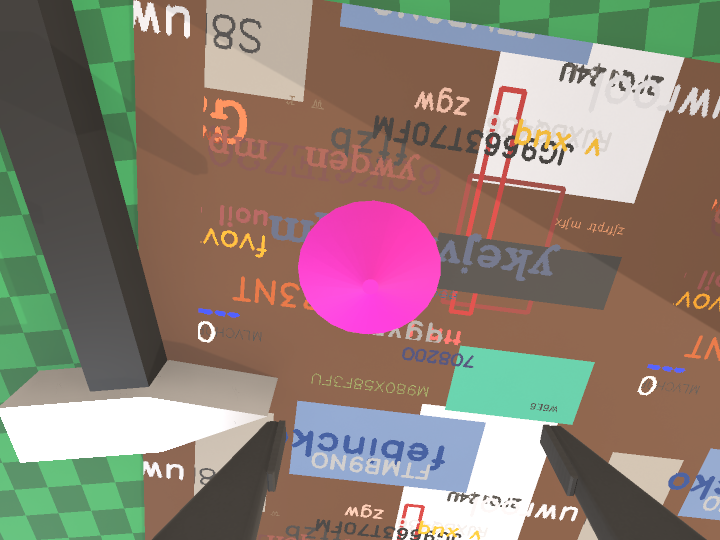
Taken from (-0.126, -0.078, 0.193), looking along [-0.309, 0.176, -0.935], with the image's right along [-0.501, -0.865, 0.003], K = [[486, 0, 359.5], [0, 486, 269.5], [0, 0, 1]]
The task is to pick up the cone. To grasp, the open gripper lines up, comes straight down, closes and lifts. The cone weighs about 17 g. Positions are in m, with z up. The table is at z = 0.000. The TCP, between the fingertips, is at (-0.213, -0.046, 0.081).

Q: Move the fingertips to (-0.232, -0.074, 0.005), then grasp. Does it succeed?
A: No.
